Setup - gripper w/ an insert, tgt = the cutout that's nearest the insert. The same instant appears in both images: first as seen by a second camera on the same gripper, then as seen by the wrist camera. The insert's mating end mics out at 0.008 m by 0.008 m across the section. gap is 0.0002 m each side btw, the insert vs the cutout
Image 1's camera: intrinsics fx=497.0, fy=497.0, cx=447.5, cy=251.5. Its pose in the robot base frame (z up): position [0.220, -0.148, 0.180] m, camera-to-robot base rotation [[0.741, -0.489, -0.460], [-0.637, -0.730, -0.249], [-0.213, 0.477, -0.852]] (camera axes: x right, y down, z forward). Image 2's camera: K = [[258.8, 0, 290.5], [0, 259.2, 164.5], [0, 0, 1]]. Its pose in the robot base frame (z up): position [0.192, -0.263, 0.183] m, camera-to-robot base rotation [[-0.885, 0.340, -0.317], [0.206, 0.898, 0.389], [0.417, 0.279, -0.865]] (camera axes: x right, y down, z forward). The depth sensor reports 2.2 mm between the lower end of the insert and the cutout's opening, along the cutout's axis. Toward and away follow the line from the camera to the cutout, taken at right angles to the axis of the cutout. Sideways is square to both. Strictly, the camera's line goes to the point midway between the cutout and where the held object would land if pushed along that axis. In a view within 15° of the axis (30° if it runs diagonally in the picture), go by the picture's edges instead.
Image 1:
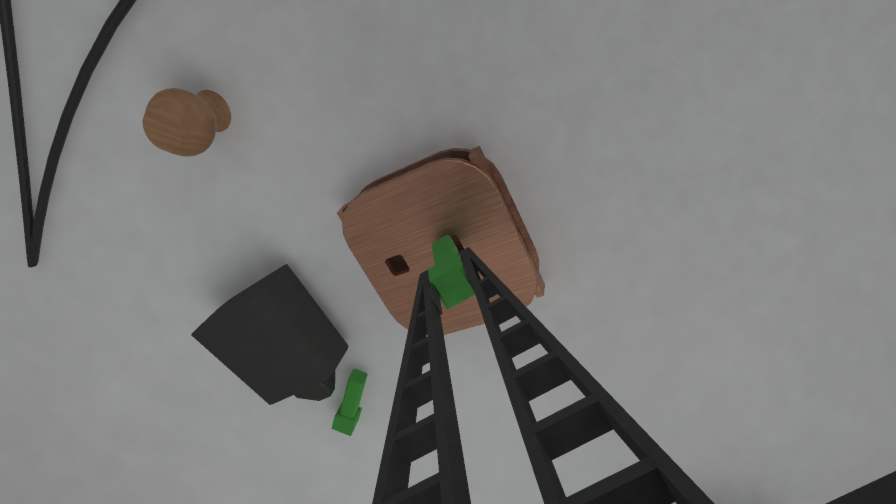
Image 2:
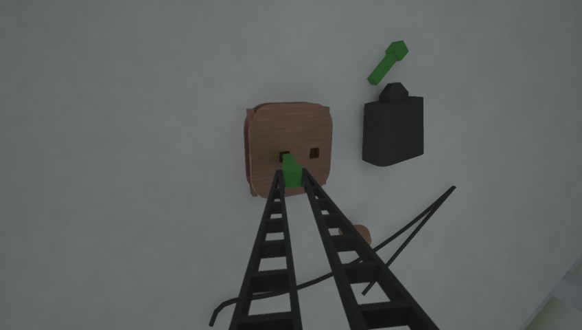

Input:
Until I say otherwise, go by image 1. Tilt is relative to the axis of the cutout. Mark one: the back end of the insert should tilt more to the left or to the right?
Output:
left
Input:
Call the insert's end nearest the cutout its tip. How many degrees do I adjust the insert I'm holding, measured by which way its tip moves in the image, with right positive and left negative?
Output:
12°
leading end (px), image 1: (444, 247)
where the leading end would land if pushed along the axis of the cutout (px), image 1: (445, 244)
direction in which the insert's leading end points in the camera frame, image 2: [-0.08, -0.33, 0.94]
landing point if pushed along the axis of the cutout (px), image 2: (286, 158)
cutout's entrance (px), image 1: (451, 246)
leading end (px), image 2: (288, 159)
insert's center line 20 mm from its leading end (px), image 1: (449, 265)
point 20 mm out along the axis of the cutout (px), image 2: (296, 164)
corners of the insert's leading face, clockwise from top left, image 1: (430, 244), (448, 233), (458, 250), (440, 261)
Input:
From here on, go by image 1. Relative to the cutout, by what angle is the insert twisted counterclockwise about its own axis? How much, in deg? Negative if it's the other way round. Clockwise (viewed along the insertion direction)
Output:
3
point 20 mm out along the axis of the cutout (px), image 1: (439, 272)
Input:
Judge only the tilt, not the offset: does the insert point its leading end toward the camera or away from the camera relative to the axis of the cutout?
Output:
away
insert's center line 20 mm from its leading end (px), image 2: (290, 168)
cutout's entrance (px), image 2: (284, 156)
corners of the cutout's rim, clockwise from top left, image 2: (279, 151), (289, 150), (289, 161), (279, 162)
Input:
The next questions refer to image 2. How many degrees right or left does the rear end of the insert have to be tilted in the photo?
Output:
20° right.
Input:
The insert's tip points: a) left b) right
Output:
b
